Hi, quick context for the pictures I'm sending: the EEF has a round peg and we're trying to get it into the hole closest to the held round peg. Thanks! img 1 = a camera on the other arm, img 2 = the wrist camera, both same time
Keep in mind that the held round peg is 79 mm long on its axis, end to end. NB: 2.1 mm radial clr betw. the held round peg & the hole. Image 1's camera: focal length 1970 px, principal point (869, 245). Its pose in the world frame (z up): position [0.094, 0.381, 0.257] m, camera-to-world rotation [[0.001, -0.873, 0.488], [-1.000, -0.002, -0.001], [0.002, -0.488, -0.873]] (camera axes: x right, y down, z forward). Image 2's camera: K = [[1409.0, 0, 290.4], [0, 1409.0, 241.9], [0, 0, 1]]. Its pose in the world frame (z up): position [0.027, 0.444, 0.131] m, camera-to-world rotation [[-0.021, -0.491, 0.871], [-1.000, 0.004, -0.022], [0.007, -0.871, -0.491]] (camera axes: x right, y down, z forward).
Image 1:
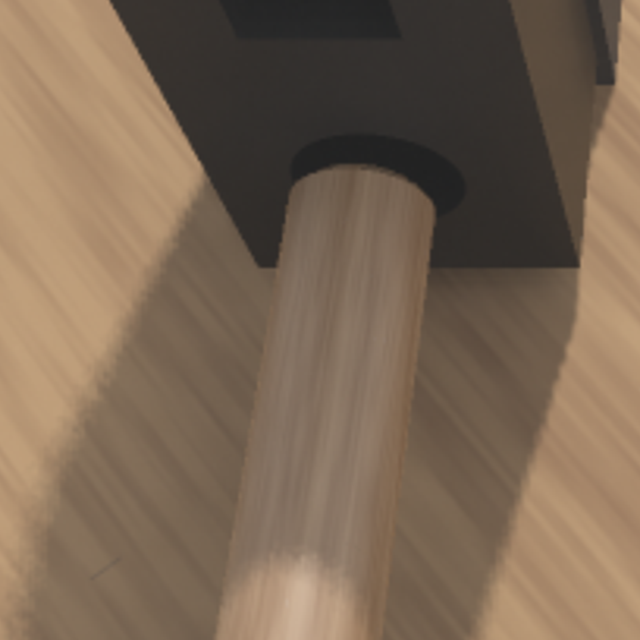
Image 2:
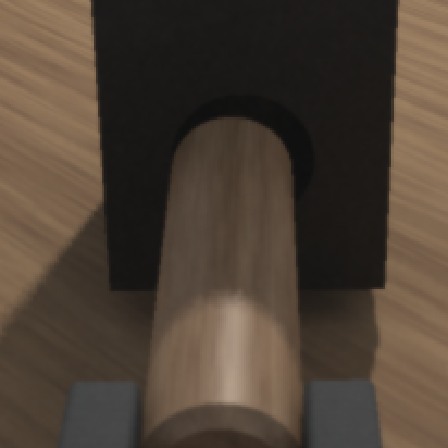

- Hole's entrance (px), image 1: (378, 180)
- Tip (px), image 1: (364, 193)
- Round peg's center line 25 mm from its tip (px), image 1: (339, 363)
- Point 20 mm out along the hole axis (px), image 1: (359, 314)
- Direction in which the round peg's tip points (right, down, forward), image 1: [0.00, -0.87, 0.49]
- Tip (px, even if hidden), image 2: (232, 166)
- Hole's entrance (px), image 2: (242, 160)
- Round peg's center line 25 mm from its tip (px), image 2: (229, 243)
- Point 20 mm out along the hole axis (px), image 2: (241, 219)
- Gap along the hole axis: 1.9 mm
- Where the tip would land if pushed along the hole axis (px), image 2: (232, 161)
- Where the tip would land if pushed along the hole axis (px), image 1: (366, 181)

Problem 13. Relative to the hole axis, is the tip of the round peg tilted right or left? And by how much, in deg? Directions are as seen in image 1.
0°

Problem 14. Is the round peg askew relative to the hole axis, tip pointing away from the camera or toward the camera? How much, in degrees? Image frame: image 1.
0°

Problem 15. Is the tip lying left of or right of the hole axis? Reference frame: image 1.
Left

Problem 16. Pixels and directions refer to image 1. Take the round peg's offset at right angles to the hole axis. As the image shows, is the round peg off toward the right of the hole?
No

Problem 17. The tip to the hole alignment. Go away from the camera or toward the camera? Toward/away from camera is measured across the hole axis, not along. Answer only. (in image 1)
Toward

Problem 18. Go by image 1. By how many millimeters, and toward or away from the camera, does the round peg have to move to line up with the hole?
0.6 mm toward the camera.

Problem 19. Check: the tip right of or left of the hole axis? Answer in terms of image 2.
Left
